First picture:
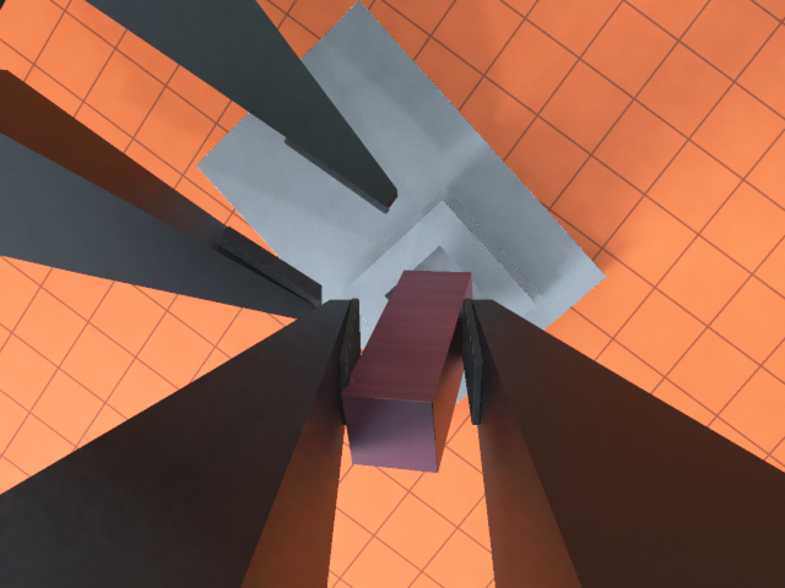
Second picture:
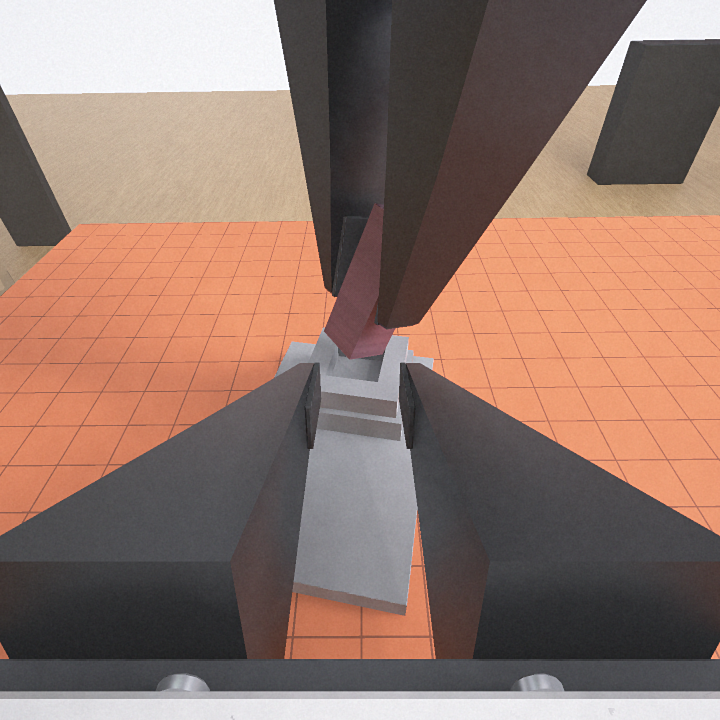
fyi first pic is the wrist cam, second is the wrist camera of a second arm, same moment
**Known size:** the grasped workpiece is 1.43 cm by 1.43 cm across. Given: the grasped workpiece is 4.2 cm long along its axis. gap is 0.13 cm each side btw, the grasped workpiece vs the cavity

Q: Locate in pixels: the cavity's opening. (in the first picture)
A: (437, 298)
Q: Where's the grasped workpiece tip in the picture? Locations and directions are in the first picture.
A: (439, 300)
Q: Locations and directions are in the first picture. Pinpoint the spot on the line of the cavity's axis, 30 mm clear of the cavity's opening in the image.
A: (426, 321)
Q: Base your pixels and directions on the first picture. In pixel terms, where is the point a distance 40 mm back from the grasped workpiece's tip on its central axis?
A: (393, 425)
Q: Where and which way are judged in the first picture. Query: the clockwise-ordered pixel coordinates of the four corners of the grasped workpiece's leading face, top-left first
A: (403, 269), (471, 272), (473, 331), (409, 327)
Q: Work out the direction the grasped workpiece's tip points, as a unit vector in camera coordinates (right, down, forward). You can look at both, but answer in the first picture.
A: [0.22, -0.49, 0.85]
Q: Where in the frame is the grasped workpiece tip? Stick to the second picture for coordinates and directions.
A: (353, 343)
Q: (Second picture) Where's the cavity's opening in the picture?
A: (356, 360)
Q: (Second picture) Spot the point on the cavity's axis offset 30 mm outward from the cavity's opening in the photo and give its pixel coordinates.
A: (354, 282)
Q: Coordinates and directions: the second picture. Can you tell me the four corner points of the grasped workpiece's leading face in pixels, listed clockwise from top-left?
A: (323, 331), (356, 328), (382, 354), (349, 360)
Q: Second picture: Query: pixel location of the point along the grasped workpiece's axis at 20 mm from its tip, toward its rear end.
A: (377, 289)
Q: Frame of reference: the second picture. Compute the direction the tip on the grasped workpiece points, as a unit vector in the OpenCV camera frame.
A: [-0.36, 0.77, 0.53]
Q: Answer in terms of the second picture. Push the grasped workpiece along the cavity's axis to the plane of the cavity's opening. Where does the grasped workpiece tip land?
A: (353, 360)
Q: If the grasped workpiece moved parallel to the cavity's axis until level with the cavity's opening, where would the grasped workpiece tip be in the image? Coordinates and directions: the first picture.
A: (441, 296)
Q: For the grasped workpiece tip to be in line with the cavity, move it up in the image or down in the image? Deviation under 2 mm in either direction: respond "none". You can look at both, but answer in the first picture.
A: none
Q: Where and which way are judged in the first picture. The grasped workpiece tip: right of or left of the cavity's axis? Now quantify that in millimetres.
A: Right, 0.9 mm
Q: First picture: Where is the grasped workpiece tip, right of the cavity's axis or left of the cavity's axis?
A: Right
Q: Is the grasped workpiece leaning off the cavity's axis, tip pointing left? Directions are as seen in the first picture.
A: No
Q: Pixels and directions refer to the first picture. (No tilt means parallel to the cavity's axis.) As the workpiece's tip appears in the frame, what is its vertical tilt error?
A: Tip tilted up
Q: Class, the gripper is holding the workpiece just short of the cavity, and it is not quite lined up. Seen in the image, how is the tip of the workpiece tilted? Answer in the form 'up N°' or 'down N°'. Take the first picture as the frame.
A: up 22°
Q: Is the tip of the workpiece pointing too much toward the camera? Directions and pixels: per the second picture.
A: Yes
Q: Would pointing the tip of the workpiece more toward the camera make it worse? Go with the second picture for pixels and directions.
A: Yes
